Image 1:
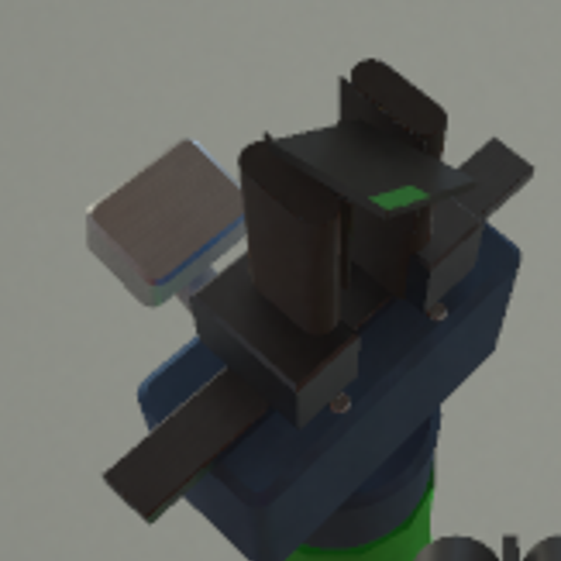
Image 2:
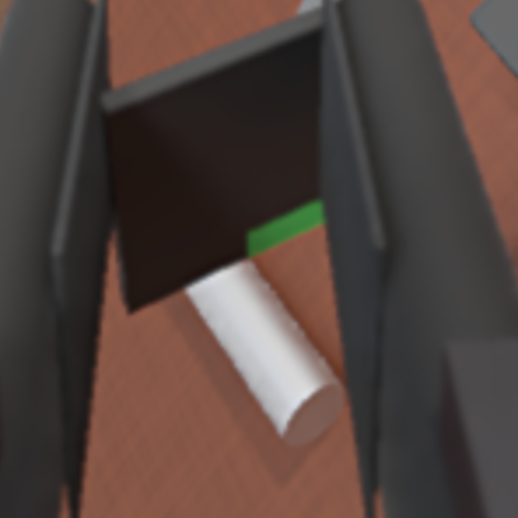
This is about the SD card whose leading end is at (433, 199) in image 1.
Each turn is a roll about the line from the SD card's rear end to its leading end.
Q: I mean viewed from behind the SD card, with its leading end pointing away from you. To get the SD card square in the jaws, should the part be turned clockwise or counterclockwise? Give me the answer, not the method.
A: clockwise

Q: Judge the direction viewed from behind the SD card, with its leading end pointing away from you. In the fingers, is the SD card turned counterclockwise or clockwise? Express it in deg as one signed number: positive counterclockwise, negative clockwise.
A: 25

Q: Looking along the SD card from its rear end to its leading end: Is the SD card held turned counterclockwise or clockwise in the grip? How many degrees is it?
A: 25° counterclockwise

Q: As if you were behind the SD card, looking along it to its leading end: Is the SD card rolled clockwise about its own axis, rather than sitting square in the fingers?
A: no
